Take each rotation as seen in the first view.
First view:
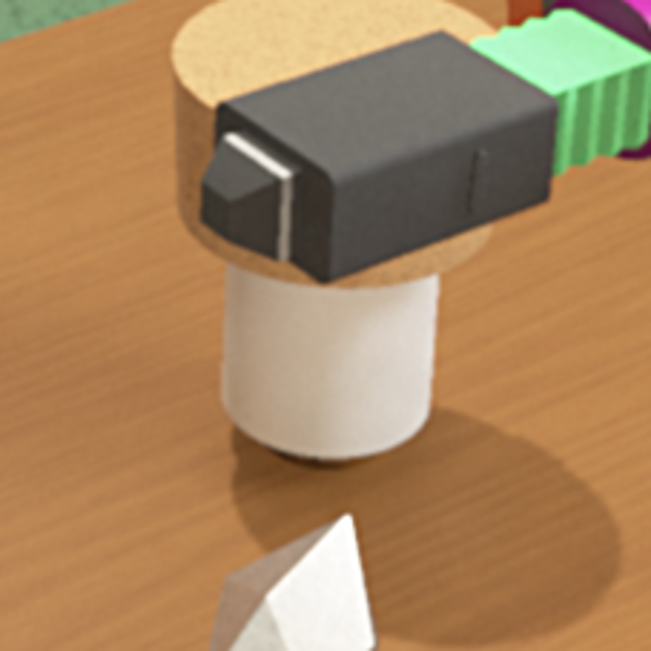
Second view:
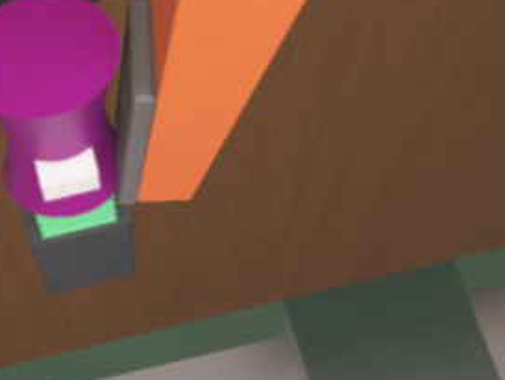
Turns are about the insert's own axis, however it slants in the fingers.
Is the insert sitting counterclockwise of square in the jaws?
No
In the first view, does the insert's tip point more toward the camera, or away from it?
Toward
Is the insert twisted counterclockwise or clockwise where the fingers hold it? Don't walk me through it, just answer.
Clockwise
